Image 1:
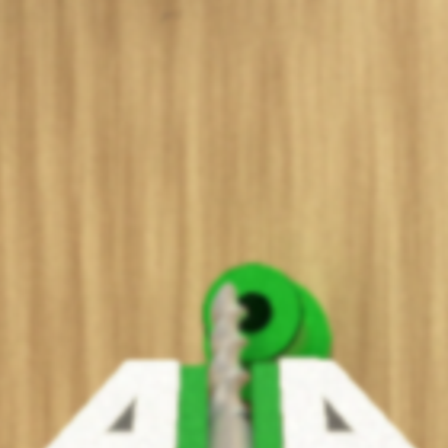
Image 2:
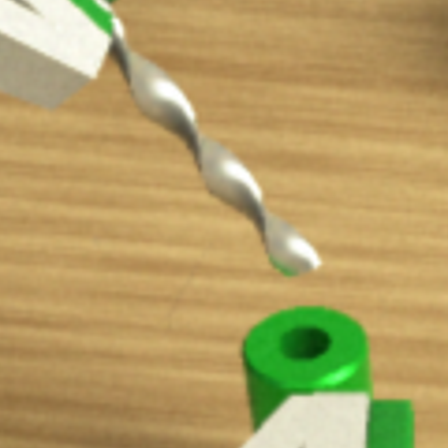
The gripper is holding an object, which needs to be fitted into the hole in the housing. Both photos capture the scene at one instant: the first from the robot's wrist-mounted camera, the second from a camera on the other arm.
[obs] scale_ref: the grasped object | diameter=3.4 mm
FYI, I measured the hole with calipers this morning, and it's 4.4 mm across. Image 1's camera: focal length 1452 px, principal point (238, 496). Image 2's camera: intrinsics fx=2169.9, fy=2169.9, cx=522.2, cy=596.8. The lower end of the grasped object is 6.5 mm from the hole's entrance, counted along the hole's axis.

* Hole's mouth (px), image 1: (251, 312)
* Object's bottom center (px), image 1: (229, 300)
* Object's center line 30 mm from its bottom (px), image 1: (229, 416)
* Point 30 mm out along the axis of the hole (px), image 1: (214, 246)
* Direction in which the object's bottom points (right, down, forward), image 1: [-0.01, -0.43, 0.90]
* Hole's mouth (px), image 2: (304, 343)
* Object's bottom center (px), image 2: (302, 268)
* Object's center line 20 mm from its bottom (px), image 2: (148, 87)
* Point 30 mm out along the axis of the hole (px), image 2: (264, 21)
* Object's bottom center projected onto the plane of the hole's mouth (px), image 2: (310, 331)
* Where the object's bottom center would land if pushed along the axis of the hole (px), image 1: (236, 312)

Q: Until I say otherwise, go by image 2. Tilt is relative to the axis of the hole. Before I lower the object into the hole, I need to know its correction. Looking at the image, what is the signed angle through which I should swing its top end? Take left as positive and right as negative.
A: -29°

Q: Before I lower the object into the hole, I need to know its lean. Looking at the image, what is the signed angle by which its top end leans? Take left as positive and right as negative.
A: 29°

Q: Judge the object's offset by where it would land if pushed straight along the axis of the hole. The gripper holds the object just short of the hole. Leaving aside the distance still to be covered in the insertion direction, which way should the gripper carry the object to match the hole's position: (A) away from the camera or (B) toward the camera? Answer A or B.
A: B

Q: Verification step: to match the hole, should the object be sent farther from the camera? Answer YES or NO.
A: NO

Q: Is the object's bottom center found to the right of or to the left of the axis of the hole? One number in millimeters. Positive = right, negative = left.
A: +1

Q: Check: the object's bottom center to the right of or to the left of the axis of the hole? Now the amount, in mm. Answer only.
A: Right, 1 mm

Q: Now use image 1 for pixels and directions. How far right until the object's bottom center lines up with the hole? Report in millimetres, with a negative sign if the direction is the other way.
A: +2
